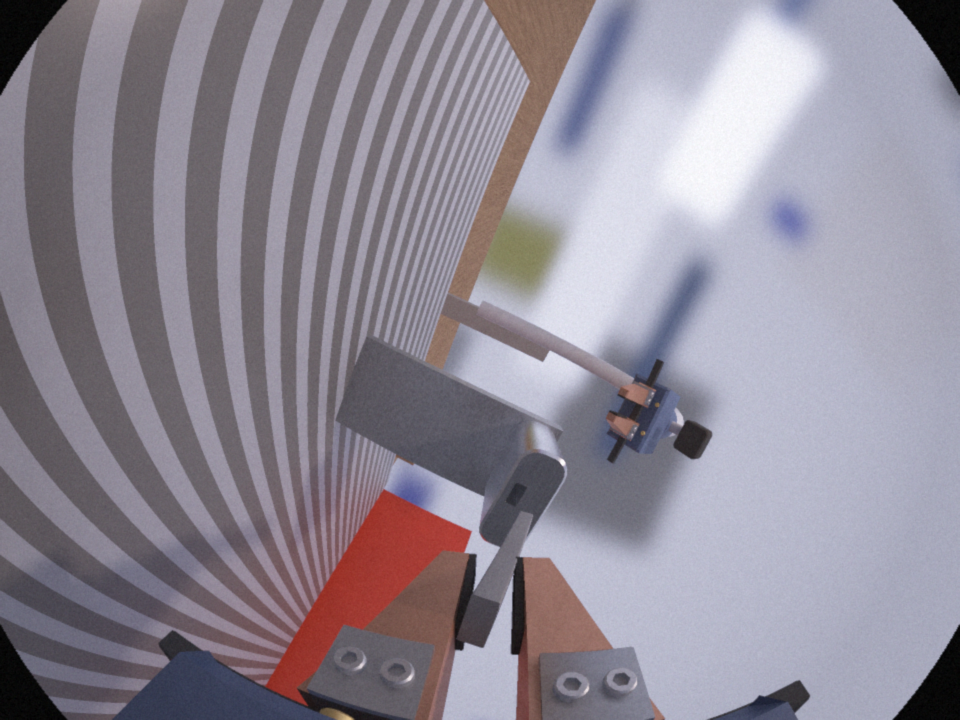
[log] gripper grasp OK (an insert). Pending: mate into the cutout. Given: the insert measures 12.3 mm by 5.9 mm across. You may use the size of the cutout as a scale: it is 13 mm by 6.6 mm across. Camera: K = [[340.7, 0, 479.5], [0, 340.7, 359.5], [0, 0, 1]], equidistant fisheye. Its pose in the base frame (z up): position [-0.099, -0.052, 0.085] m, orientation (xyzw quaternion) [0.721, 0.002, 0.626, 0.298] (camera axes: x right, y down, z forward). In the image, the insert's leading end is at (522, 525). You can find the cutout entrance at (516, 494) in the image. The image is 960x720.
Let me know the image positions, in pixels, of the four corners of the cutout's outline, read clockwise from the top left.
(516, 482), (527, 487), (515, 506), (504, 502)
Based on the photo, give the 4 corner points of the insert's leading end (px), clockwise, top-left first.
(520, 510), (533, 514), (525, 540), (512, 536)
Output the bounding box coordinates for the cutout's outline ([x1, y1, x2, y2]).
[504, 482, 527, 506]
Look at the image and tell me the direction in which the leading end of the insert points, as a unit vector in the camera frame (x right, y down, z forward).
[0.22, 0.23, 0.95]
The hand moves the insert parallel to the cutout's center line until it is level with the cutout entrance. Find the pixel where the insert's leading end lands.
(521, 492)
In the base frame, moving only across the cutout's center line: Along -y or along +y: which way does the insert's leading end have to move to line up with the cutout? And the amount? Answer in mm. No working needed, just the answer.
2.3 mm -y
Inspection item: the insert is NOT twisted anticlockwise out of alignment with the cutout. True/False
False
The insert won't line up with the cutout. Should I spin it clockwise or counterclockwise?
Spin it 12.6° clockwise.
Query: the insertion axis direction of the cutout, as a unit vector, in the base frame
[0.95, -0.32, 0.00]
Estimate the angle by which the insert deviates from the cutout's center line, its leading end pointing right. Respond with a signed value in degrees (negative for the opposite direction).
6.8
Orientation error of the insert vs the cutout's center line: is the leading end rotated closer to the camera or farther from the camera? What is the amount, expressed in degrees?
19.0° farther
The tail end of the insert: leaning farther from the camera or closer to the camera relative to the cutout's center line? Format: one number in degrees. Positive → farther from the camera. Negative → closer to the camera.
-19.0
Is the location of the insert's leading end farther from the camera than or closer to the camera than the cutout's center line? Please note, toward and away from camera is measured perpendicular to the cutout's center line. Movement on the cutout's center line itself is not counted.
closer
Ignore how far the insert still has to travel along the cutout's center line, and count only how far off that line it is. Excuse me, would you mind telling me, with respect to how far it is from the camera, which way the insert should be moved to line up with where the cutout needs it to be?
Farther from the camera
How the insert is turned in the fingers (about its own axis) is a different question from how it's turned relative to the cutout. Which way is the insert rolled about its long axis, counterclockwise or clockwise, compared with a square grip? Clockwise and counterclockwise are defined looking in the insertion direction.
clockwise
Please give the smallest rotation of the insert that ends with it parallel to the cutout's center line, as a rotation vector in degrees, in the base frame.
[5, 15, 13]
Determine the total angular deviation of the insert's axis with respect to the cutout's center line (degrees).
20.2
